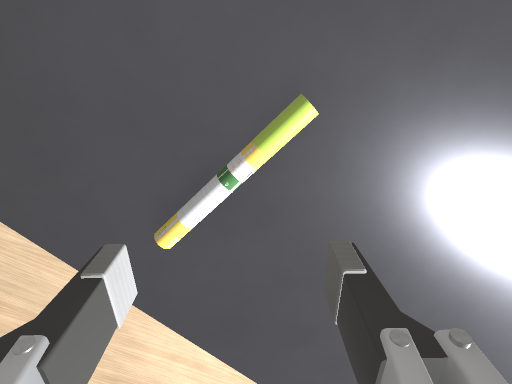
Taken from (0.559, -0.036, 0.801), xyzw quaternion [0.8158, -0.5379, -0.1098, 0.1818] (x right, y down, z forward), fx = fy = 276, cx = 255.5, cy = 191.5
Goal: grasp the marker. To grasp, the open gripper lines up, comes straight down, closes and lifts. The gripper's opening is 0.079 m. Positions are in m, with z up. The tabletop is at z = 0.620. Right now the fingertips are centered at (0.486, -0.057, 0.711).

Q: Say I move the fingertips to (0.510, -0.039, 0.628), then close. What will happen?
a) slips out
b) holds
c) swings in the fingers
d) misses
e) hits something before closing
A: e
